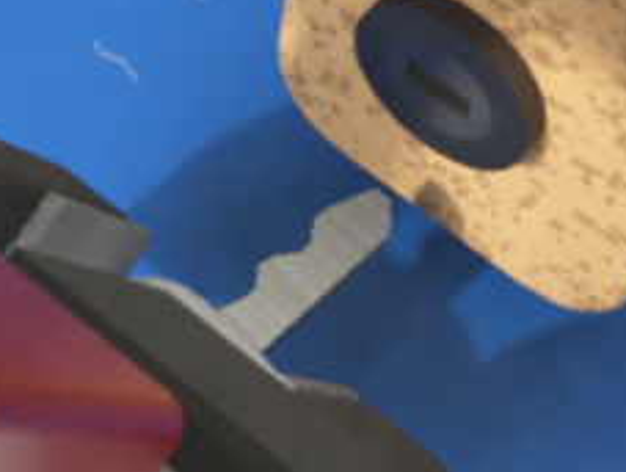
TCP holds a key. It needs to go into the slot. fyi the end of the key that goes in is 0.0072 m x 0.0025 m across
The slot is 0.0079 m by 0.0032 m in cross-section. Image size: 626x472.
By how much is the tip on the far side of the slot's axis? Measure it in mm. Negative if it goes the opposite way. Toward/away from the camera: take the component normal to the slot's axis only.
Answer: 16.1

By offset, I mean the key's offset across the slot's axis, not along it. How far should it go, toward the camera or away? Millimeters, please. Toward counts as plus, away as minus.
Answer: +16.1 mm

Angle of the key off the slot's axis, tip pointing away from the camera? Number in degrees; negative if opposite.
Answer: -3.2

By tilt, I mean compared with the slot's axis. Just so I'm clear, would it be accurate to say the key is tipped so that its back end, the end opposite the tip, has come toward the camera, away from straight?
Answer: No

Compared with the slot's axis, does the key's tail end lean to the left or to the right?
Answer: left

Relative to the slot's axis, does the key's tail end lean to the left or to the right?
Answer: left

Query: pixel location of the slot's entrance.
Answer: (438, 89)

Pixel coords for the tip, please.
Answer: (382, 200)

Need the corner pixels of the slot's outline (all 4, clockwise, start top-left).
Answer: (410, 59), (472, 103), (467, 119), (405, 76)

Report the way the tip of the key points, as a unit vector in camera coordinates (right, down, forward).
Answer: [0.72, -0.56, 0.41]

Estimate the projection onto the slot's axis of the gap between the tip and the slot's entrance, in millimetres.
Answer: 5.3 mm

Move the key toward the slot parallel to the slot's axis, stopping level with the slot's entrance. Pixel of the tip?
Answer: (411, 168)

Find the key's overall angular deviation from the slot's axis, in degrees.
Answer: 5.6 degrees
